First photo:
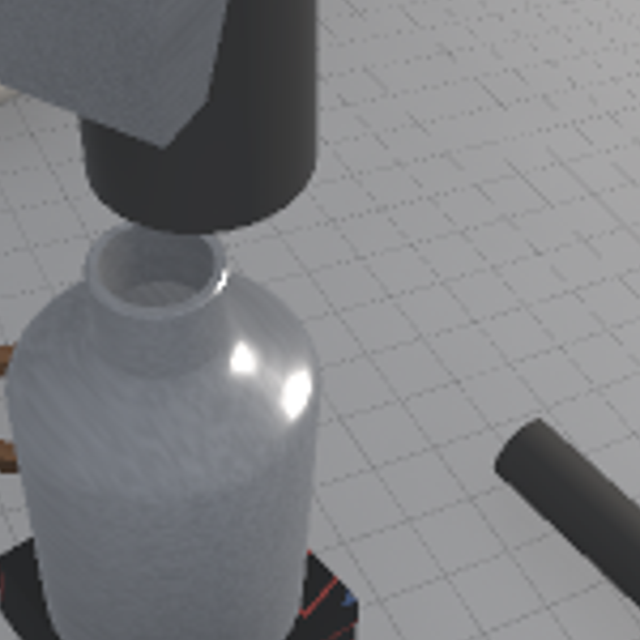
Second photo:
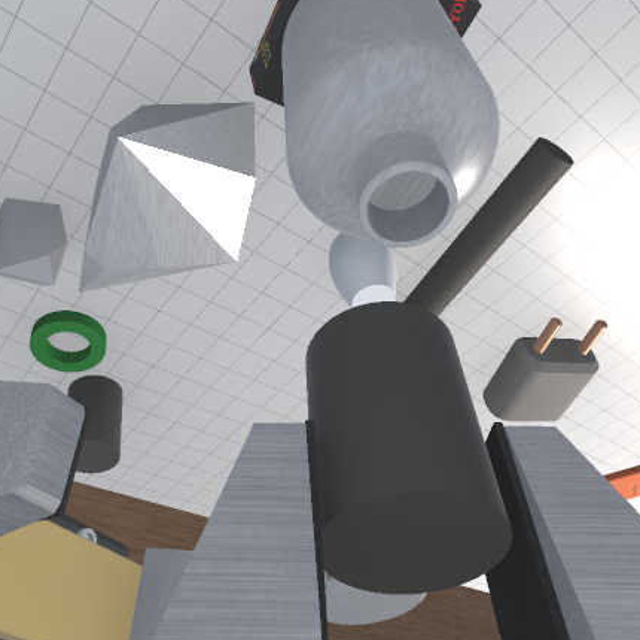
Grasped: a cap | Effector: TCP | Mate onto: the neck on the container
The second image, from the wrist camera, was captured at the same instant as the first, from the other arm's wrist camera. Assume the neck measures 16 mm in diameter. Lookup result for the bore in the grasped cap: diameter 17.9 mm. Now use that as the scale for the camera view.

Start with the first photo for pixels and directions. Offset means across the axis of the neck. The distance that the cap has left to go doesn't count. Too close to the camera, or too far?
Too close.
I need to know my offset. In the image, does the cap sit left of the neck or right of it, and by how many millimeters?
Right of it, 5.0 mm
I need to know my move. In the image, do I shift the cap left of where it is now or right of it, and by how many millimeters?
Left of it, 5.0 mm
